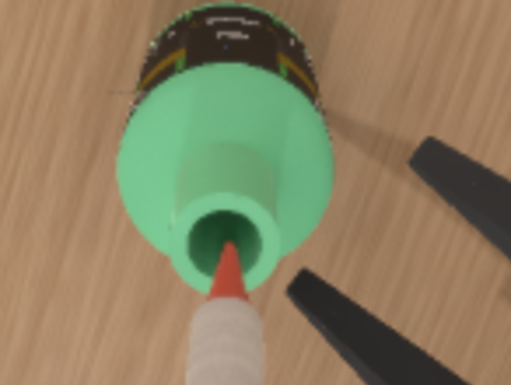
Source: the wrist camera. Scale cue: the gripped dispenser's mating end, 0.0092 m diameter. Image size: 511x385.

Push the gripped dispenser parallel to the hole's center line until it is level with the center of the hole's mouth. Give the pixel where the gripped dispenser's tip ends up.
[230, 232]
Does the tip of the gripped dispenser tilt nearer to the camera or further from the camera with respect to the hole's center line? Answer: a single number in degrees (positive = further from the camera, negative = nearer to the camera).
-2
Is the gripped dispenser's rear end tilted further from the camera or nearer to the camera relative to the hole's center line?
further
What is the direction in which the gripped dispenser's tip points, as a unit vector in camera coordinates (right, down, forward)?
[0.01, -0.34, 0.94]
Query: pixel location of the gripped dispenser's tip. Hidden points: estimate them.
[229, 247]
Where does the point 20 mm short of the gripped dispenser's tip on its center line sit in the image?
[228, 295]
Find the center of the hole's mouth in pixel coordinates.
[224, 245]
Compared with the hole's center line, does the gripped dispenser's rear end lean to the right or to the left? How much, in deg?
1° left
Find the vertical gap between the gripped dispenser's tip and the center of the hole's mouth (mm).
7.6
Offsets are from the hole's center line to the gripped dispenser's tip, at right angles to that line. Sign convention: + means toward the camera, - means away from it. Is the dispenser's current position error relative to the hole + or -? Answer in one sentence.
The error is +.
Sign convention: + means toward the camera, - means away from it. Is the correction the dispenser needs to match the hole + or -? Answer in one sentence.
The correction is -.
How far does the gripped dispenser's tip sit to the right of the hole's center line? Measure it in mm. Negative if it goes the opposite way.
1.1
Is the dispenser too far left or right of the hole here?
right
